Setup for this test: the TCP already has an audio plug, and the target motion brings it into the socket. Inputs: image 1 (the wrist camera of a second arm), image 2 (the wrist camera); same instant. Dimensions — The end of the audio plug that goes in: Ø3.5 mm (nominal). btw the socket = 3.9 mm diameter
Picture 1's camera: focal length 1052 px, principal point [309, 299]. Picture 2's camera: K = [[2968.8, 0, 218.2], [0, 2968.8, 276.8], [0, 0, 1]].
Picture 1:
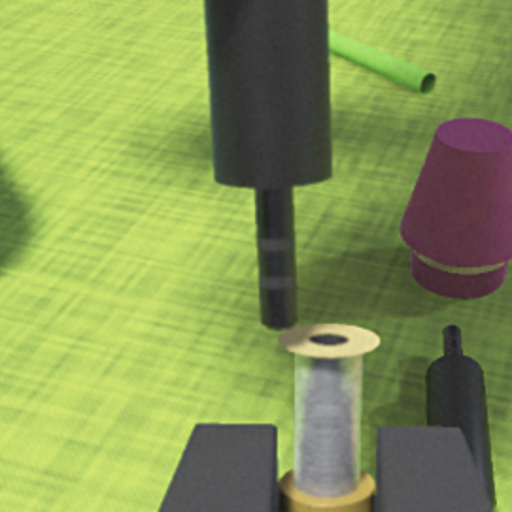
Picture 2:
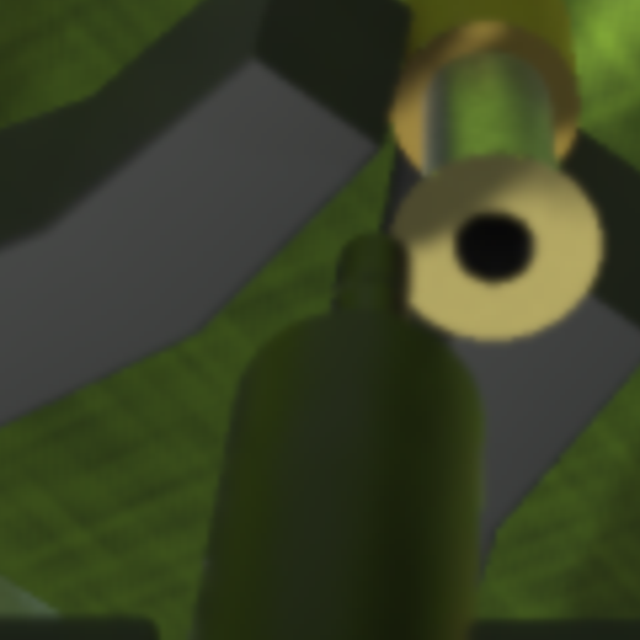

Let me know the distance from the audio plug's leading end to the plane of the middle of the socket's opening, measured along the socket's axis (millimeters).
2
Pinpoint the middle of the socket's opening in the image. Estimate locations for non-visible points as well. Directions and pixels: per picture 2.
[494, 247]
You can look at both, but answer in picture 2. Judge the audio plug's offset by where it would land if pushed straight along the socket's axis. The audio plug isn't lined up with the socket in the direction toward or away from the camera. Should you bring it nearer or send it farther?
Farther
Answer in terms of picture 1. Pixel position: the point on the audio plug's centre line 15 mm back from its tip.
[272, 165]
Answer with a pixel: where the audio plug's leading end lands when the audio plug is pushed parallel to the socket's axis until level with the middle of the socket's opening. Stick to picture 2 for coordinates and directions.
[376, 238]
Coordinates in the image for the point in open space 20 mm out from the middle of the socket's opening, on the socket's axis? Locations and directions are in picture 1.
[331, 128]
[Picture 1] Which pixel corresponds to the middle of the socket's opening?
[328, 340]
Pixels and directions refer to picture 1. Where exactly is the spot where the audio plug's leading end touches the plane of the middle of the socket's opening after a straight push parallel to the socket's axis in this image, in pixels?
[279, 349]
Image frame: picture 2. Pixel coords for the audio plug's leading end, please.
[376, 261]
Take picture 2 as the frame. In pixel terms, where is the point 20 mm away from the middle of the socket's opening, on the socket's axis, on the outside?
[509, 478]
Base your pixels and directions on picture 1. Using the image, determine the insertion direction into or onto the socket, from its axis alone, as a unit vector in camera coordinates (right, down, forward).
[-0.01, 0.96, 0.29]
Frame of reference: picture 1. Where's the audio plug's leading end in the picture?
[279, 326]
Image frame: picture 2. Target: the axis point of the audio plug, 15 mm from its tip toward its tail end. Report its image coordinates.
[357, 432]
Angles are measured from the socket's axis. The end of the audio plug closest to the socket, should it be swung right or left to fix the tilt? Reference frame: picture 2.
It should be swung left.
